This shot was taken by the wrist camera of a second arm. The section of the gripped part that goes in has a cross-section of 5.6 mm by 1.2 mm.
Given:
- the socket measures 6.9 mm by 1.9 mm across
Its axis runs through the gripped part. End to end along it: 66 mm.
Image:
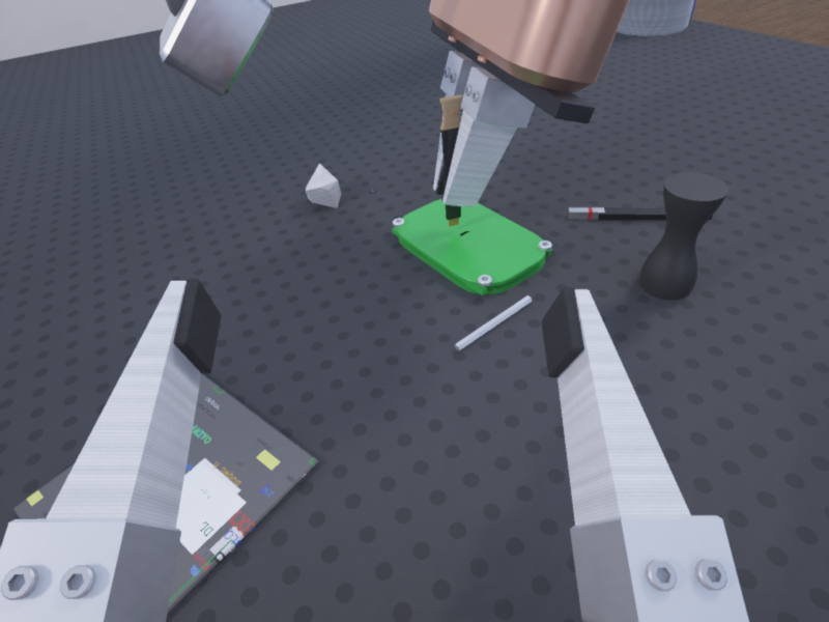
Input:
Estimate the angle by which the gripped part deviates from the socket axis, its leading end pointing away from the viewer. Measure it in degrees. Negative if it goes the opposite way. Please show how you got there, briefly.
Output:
If it were straight, the gripped part would be seen about 57° from end-on
It's seen about 56° from end-on
Its tail end leans 57 - 56 = 1° toward the viewer, so its leading end points away from the viewer
Answer: 1

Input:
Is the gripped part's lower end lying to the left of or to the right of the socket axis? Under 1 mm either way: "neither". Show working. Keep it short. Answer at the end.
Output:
Leading end at (453, 225), socket at (464, 233)
Gap along the axis ≈ 3.2 mm
Pushed straight in, it lands at (453, 230)
Its miss has a component of 10.5 px to the left
Scale that way ≈ 1.92 px/mm
Offset = 10.5 / 1.92 = 5.5 mm
Answer: Left

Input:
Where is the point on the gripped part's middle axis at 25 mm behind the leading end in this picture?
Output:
(452, 181)

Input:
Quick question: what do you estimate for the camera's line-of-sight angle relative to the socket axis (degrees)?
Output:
57
